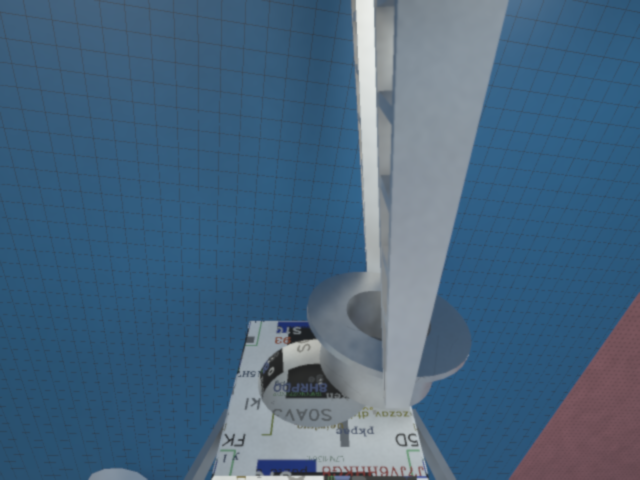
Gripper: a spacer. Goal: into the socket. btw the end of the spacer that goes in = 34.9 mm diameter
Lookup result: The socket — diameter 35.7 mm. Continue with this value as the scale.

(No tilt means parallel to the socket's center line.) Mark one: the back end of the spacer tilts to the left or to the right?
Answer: right

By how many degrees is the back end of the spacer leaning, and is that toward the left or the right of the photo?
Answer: 9°, toward the right.
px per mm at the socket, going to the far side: 2.4
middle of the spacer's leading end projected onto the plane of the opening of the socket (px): x=374, y=373

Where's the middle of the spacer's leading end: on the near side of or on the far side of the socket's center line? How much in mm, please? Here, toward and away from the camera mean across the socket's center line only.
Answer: far side, 3.4 mm

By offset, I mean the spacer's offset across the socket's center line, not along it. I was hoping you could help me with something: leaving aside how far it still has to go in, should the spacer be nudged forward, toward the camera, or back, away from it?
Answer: forward
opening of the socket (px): x=315, y=377
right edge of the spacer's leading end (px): x=430, y=372
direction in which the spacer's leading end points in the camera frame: [-0.15, 0.88, 0.45]
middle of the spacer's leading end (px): x=375, y=362
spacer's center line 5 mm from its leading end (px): x=378, y=350
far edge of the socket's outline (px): x=320, y=339
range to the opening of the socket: 13.3 cm
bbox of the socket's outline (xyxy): [257, 339, 373, 426]
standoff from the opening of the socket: 4.4 mm
